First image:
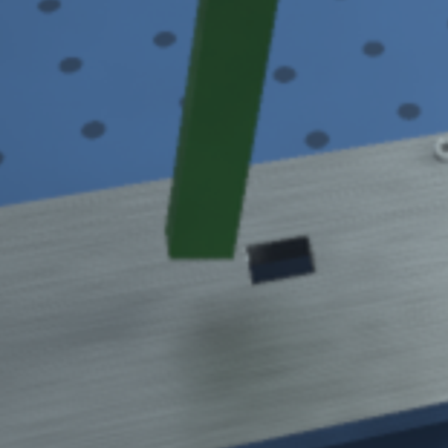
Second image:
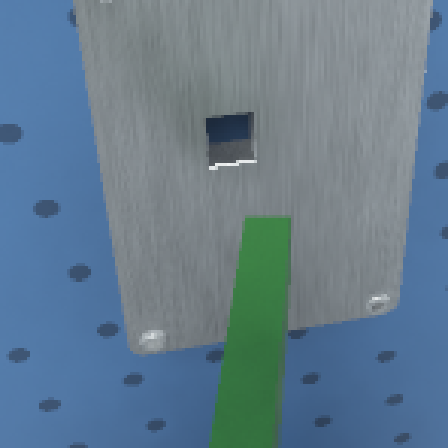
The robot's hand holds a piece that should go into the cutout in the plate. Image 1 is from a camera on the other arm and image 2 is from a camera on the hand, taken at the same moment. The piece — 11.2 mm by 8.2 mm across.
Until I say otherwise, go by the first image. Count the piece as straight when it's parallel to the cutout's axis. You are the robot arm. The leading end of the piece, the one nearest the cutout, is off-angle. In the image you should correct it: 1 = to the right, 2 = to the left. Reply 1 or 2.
1
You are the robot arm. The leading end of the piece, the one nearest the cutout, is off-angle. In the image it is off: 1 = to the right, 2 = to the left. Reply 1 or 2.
2
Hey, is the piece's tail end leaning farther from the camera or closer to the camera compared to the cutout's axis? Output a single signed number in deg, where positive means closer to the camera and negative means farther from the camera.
-14
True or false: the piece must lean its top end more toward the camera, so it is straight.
True
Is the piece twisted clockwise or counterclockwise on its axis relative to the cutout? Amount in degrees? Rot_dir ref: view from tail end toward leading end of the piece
0°
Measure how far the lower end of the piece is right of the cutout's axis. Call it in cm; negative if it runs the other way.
-1.41
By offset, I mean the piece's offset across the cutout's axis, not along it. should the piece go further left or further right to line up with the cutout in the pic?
further right
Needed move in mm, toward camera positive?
-4.7 mm
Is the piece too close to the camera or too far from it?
Too close
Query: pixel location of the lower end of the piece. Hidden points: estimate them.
(198,248)
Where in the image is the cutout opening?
(280,259)
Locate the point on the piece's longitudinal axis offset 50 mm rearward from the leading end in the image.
(237,1)
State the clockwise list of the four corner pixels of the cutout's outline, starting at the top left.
(245,246), (308,234), (315,272), (251,284)
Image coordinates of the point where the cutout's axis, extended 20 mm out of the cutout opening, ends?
(272,191)
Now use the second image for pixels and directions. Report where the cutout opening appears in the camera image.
(231,140)
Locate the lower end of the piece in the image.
(268,241)
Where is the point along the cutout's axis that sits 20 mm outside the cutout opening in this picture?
(248,215)
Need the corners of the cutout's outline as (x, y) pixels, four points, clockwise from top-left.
(205,118), (254,112), (255,161), (208,167)
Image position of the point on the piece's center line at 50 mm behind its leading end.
(246,438)
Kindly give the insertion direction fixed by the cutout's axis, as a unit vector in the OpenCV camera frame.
[-0.23, -0.60, 0.77]
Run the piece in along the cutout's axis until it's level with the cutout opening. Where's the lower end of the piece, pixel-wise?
(256,192)
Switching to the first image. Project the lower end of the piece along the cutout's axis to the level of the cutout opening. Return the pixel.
(206,292)
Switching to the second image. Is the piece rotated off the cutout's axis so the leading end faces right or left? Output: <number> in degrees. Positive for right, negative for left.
11
